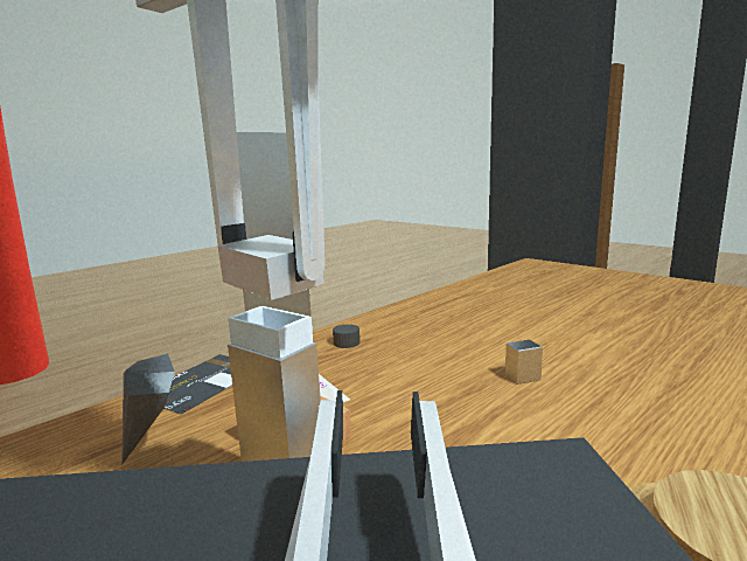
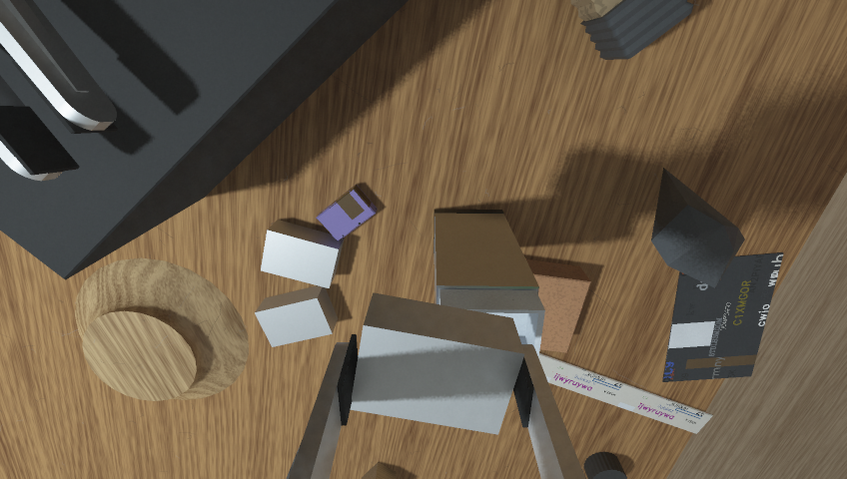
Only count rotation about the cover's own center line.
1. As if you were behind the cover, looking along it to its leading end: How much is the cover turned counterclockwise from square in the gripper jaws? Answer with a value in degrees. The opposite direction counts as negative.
-10
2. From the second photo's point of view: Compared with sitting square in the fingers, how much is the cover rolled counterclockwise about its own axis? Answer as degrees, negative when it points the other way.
-10
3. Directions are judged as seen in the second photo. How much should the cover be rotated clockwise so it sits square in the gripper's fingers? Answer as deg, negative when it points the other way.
-10
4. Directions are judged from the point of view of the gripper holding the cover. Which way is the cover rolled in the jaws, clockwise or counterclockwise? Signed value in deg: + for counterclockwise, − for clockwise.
-10
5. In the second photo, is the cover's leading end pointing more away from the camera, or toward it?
away
